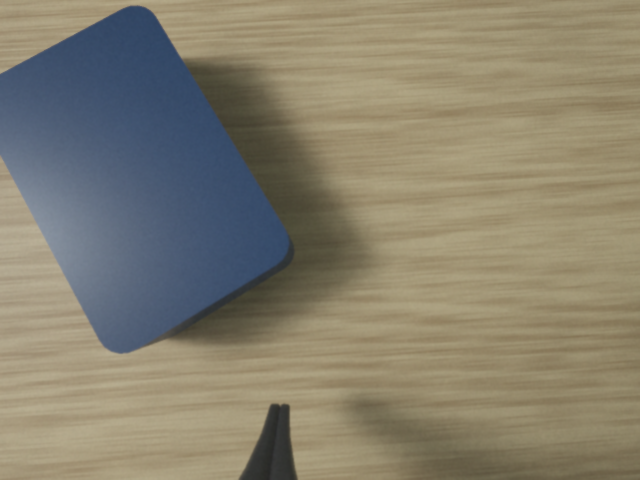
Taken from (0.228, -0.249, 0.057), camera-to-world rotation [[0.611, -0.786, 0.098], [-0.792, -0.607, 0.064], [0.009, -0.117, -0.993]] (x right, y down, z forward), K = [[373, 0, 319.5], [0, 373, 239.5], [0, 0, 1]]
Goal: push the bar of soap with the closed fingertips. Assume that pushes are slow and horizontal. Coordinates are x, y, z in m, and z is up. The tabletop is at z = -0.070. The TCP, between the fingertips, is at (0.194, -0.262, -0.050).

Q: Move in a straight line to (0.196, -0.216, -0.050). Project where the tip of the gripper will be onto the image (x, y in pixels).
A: (156, 302)

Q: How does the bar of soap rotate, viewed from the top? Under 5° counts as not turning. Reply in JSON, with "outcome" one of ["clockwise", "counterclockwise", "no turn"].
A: {"outcome": "clockwise"}

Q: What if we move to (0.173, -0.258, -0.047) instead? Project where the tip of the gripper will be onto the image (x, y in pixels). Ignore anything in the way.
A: (214, 475)
